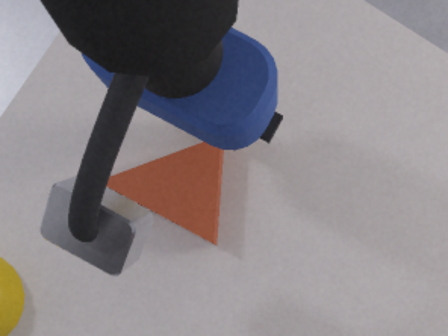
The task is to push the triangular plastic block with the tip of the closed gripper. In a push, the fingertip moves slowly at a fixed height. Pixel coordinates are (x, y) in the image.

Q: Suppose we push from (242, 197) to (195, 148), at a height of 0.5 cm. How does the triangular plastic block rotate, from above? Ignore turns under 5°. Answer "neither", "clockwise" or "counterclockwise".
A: counterclockwise
